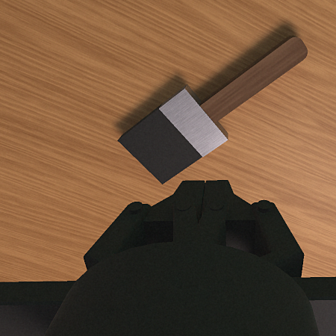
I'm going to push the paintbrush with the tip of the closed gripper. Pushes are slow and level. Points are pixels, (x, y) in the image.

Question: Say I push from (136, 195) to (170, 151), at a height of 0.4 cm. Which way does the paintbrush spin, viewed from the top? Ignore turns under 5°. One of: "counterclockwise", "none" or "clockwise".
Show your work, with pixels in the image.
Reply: In the image, it goes mostly up.
The center of mass is at (200, 117).
The push's line passes through the center of mass.
Pushing up, through the center of mass, slides it with almost no turn.
Answer: none
